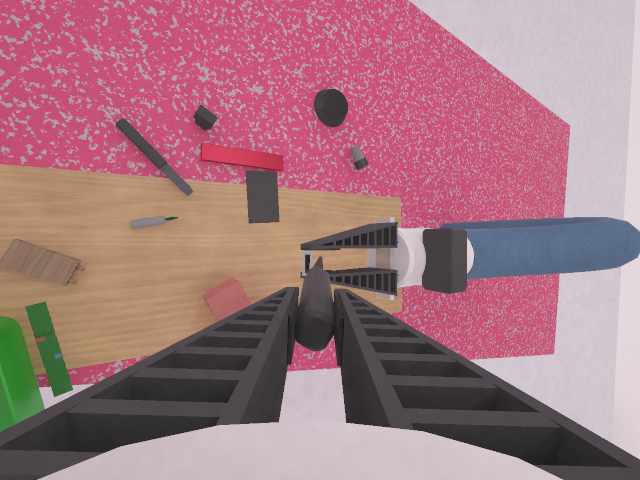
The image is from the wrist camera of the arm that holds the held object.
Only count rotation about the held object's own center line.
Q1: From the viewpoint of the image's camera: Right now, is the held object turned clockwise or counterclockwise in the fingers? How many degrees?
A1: 28° clockwise
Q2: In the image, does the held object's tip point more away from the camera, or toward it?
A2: Away
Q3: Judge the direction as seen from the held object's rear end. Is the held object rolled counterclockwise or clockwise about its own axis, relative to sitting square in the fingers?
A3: Clockwise
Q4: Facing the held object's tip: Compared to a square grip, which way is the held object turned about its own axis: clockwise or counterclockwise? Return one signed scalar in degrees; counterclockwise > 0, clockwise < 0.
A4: 28
